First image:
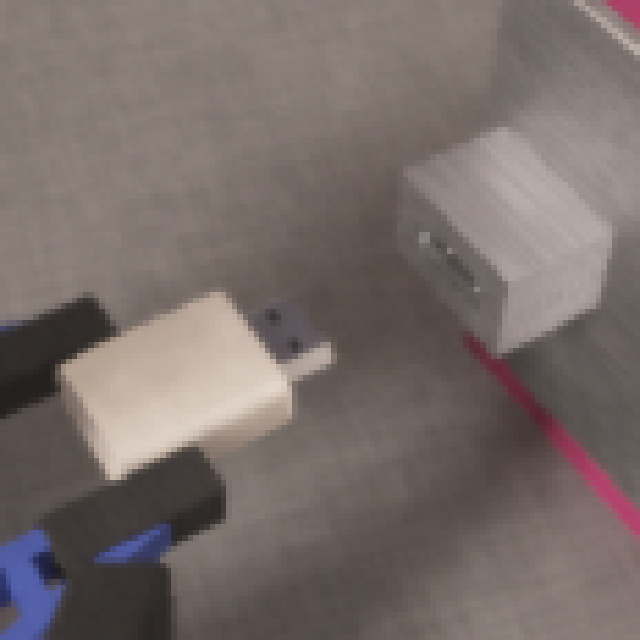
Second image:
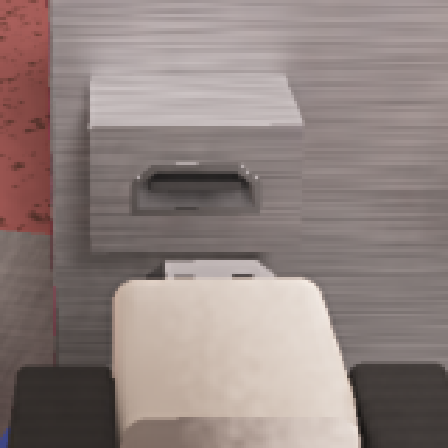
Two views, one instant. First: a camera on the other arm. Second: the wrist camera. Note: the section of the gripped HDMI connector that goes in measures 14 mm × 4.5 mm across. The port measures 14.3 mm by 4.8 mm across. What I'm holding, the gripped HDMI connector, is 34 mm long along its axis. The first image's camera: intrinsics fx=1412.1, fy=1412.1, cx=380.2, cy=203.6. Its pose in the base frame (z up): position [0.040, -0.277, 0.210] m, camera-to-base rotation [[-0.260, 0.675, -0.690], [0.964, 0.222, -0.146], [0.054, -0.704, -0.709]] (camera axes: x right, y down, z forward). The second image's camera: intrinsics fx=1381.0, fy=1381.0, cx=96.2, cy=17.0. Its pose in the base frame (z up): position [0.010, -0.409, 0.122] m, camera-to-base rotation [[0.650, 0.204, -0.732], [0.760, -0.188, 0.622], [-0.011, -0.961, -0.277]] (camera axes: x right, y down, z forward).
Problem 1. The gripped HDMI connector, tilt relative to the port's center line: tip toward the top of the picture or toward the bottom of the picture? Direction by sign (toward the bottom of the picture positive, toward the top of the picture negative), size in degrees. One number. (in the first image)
0
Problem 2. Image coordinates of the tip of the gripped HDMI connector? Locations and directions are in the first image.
x=309, y=329
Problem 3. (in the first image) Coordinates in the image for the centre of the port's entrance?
x=448, y=263
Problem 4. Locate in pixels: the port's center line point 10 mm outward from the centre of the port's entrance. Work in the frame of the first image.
x=393, y=290
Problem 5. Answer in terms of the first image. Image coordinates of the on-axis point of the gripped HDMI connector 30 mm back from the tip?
x=119, y=419
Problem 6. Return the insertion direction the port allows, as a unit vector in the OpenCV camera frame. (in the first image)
[0.83, -0.37, 0.43]
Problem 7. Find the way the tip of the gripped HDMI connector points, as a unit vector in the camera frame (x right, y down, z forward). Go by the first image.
[0.83, -0.37, 0.43]
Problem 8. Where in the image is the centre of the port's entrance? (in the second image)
x=195, y=189
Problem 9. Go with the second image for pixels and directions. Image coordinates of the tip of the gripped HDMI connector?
x=210, y=279
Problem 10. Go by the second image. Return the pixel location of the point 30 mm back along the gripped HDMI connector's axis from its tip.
x=235, y=438
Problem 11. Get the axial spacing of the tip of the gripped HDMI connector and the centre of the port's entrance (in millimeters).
24.5 mm
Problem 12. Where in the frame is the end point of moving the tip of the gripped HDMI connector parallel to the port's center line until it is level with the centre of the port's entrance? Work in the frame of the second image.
x=195, y=188
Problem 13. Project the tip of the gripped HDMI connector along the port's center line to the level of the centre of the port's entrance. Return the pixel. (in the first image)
x=448, y=263
